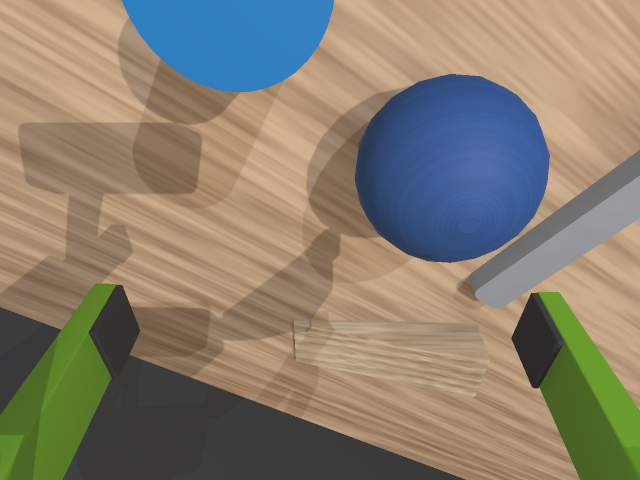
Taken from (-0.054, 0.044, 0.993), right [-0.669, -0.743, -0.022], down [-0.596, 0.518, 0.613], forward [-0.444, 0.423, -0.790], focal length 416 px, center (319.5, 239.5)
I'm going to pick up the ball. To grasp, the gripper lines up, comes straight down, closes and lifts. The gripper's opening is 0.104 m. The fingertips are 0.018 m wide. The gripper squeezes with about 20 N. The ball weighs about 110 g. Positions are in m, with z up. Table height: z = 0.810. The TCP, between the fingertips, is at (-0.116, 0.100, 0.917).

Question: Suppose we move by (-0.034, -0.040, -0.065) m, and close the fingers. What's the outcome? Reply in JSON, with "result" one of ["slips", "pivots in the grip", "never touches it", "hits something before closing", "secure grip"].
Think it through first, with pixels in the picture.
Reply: Open fingertips: (328, 183) and (598, 187)
Their height above the table: 0.042 m
Way in: clear.
The fingers overlap it by 0.030 m from their tips.
Width at the pads: 0.069 m
Once gripped, the pads press on it about 10° from head-on.
Weight: about 110 g
Center of mass: (445, 171), 0.003 m horizontally from the middle of where it's gripped
The pads can hold that.
Answer: {"result": "secure grip"}
